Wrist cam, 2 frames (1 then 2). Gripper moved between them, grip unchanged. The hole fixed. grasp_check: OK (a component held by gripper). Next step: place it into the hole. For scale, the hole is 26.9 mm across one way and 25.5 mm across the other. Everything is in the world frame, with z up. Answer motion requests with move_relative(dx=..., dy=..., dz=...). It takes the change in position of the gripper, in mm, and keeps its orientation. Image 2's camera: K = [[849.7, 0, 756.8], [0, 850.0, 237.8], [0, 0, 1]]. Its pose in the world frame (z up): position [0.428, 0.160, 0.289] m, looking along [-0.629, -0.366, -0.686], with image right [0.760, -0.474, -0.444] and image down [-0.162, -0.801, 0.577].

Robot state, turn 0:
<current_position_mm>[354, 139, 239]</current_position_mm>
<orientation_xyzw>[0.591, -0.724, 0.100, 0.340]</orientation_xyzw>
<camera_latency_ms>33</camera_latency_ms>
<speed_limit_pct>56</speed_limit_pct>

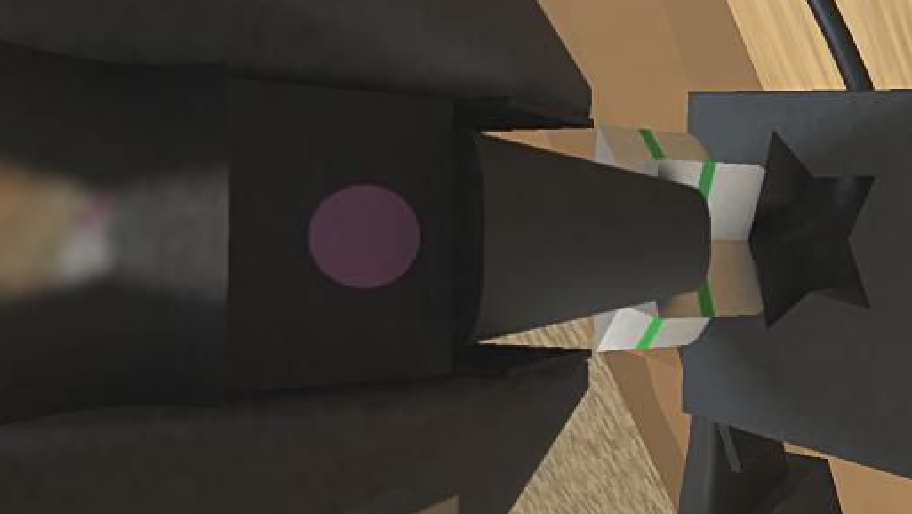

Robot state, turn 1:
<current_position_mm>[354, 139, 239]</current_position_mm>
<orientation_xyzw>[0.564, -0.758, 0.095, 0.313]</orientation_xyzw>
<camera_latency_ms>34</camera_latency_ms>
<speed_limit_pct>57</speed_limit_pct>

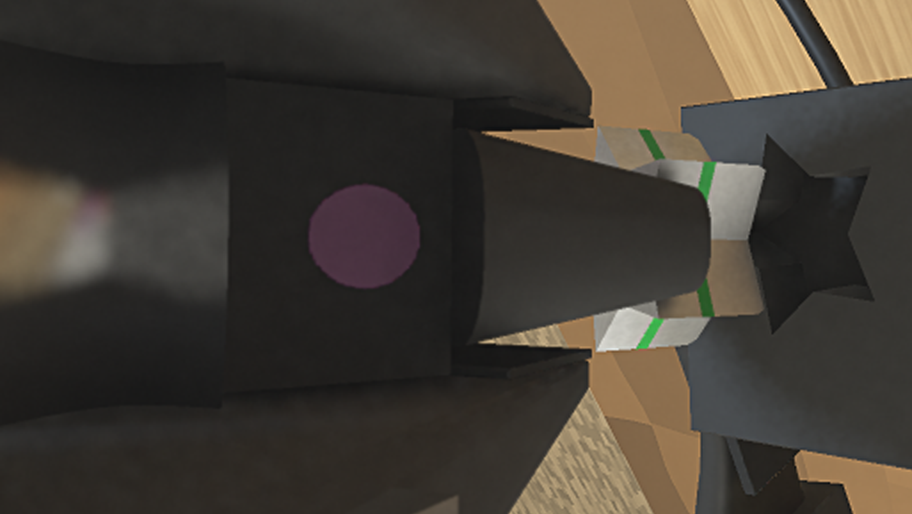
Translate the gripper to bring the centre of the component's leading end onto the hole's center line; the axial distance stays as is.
move_relative(dx=3, dy=0, dz=0)
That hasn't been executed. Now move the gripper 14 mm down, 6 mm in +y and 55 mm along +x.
move_relative(dx=55, dy=6, dz=-14)
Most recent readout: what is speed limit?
57%
